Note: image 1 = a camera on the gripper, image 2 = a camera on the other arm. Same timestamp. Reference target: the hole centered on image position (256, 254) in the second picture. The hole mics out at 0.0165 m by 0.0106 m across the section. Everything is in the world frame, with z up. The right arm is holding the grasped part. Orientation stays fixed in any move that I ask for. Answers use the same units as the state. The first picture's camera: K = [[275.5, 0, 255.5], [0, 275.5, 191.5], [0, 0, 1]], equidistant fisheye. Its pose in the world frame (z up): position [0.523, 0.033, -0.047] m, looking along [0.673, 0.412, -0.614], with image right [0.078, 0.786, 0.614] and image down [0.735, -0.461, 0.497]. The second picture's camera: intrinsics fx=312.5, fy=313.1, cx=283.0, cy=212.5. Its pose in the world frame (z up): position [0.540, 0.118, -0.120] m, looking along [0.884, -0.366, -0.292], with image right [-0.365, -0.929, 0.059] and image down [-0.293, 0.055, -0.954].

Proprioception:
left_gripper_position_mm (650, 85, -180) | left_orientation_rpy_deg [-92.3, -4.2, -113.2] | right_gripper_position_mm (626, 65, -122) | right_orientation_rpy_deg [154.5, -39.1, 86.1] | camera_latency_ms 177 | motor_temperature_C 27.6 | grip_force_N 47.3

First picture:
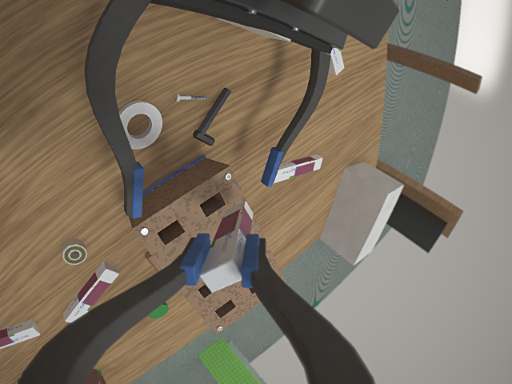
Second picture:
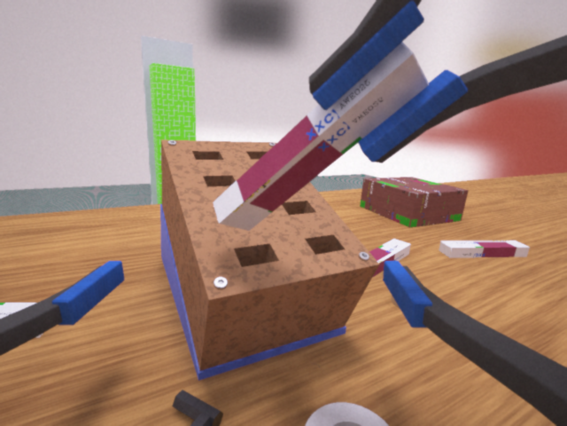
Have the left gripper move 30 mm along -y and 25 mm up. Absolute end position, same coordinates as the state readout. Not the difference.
(650, 55, -155)
